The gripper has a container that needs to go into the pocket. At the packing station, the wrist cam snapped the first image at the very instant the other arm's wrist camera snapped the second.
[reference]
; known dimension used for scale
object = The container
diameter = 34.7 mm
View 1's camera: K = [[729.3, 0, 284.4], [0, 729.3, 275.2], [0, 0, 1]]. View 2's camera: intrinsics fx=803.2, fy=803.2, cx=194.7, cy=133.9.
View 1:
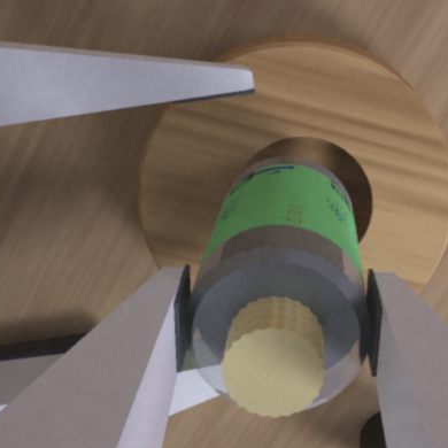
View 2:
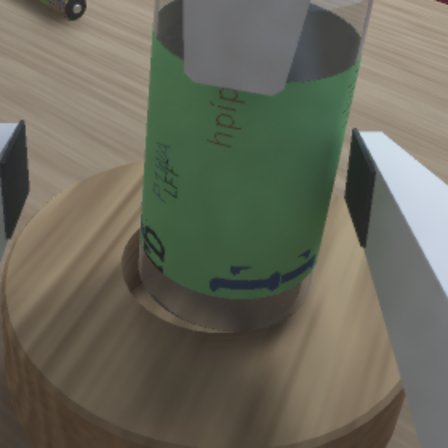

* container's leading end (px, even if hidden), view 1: (287,217)
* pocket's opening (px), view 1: (302,205)
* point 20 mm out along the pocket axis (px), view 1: (300,231)
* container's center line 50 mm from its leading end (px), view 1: (279,299)
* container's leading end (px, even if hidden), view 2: (224,274)
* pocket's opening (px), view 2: (211,265)
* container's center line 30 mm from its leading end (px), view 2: (241,150)
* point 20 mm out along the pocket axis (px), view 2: (221,187)
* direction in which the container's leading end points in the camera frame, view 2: [-0.08, 0.84, 0.54]
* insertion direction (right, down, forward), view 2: [-0.08, 0.84, 0.54]
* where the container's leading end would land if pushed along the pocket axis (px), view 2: (223,280)
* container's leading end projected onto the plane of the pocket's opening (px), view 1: (287,215)
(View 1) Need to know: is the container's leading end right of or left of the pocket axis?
left
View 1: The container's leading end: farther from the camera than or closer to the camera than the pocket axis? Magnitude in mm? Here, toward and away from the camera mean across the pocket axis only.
farther, 3 mm
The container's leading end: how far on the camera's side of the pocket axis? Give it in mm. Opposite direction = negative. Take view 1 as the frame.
-3
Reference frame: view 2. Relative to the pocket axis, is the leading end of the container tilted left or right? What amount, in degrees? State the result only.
0°
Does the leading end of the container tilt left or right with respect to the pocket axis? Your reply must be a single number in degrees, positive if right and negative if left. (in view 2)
0
